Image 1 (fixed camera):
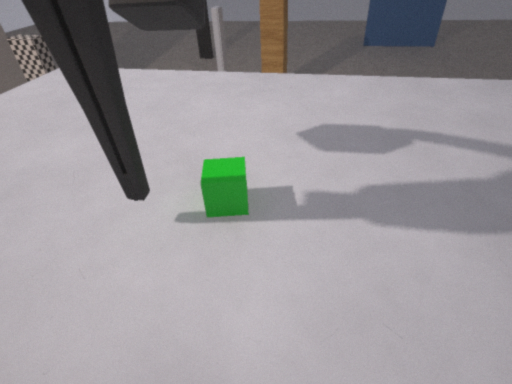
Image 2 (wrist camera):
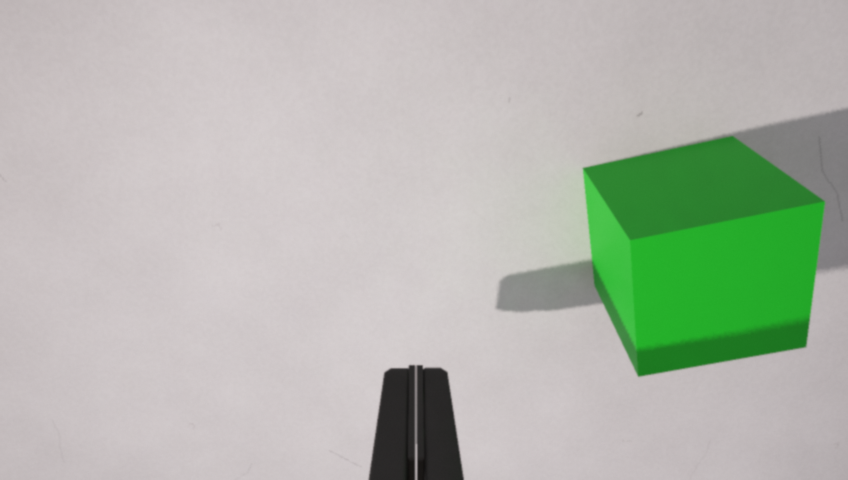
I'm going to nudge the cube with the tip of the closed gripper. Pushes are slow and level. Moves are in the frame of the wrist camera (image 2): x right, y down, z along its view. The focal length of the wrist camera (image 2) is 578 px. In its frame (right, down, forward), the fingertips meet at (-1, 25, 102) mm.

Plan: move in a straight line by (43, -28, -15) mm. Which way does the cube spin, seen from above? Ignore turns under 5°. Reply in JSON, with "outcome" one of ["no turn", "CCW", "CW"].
{"outcome": "CW"}

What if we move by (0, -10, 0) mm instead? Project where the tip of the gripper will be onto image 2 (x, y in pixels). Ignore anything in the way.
(415, 327)
